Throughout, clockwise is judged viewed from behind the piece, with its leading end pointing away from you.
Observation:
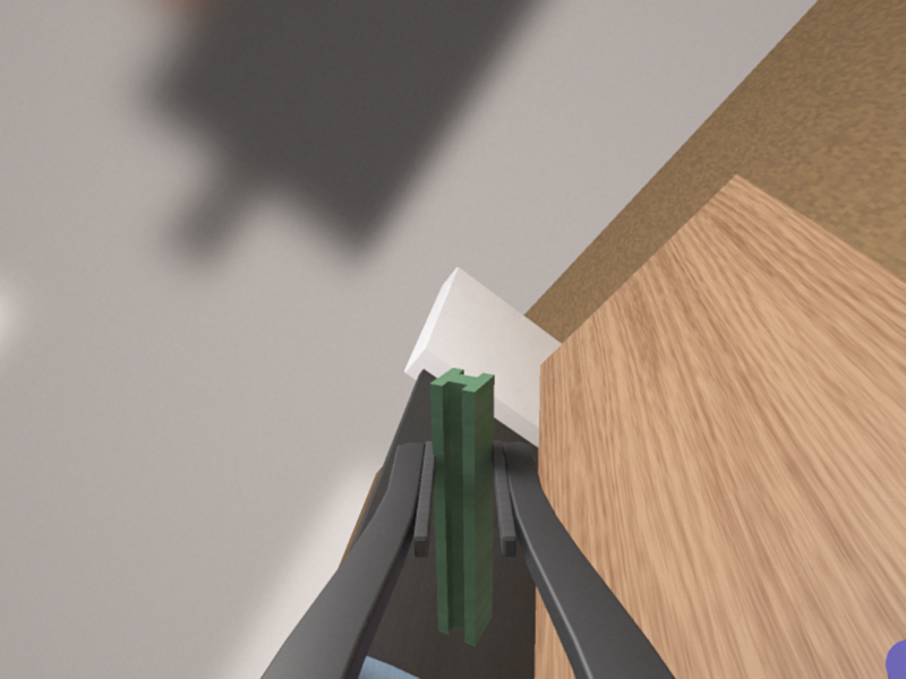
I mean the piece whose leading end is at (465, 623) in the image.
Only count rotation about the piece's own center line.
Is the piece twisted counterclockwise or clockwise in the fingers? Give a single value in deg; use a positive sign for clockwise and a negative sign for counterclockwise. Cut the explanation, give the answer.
+27
